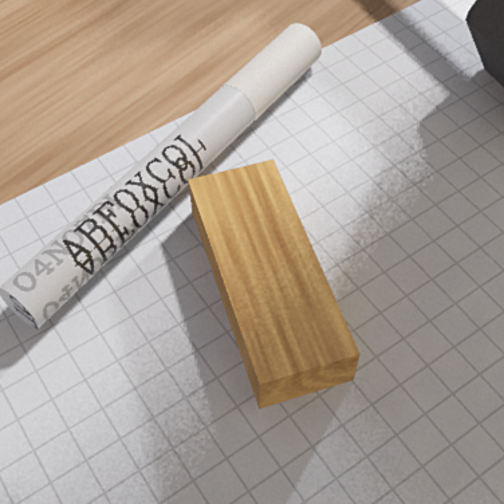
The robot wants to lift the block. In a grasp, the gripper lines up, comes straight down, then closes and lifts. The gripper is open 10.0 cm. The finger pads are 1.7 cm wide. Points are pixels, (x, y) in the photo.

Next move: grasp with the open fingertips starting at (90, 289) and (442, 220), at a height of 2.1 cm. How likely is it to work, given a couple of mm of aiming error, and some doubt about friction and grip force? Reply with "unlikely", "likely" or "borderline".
unlikely
